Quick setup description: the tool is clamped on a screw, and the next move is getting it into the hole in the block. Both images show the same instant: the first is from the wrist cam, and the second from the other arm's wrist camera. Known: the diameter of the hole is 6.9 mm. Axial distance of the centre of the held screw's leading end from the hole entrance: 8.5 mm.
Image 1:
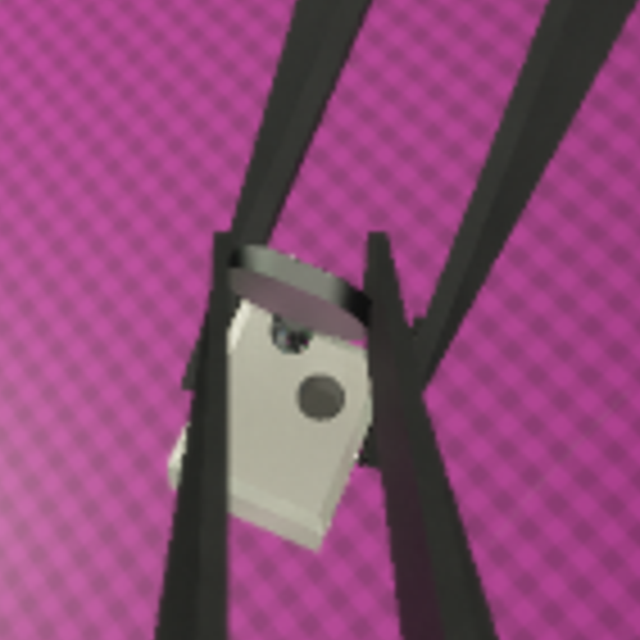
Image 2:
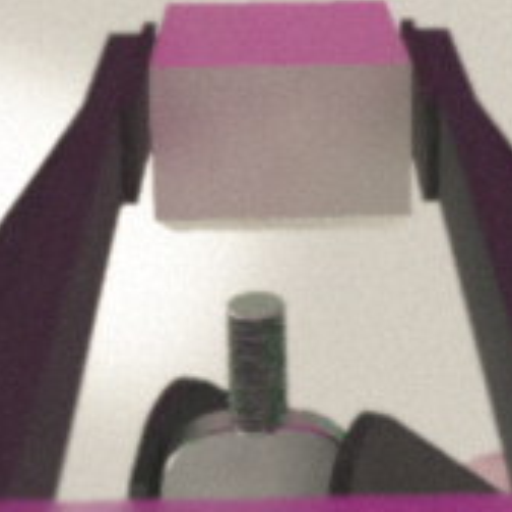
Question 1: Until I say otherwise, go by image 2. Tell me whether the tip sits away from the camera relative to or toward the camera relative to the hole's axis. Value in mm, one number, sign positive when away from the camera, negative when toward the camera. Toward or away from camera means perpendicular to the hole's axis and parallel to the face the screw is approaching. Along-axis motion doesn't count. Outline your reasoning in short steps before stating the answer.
Image 2: tip at [255, 303], hole at [322, 199]
Image 1: tip at [291, 334], hole at [320, 397]
Let g be the gap along the axis, d the offset away from image 2's camera, and s the offset to the right in image 2
s ≈ -6.7 mm
In image 2 it looks 9.5 mm out along the axis: 0.94 g - 0.33 d - 0.01 s = 9.5
In image 1 it looks 7.4 mm out along the axis: 0.27 g - 0.95 d - 0.14 s = 7.4
Solving: g = 8.5 mm, d = -4.4 mm
Final answer: -4.4

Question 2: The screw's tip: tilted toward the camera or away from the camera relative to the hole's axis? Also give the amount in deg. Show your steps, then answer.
Tip at [255, 303]
10 mm back along its center line: [258, 403]
If it were straight, that would be at [256, 403]
The difference has a component of 0.6 px away from the camera
At about 4.98 px/mm, that's 0.6 / 4.98 = 0.1 mm
Its rear end leans asin(0.1 / 10) = 1° that way, so its tip points toward the camera
Final answer: 1° toward

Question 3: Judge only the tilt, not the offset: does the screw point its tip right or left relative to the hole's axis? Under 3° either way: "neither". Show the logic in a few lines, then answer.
Tip at [255, 303]
10 mm back along its center line: [258, 403]
If it were straight, that would be at [256, 403]
The difference has a component of 1.6 px right
At about 10.34 px/mm, that's 1.6 / 10.34 = 0.2 mm
Its rear end leans asin(0.2 / 10) = 1° that way, so its tip points left
Final answer: neither
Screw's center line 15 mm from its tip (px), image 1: [297, 301]
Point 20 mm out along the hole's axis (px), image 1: [330, 356]
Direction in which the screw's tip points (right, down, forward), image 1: [-0.02, 0.38, 0.93]
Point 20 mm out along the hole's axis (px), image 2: [325, 396]
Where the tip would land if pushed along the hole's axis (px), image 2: [254, 216]
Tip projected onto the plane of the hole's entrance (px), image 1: [288, 352]
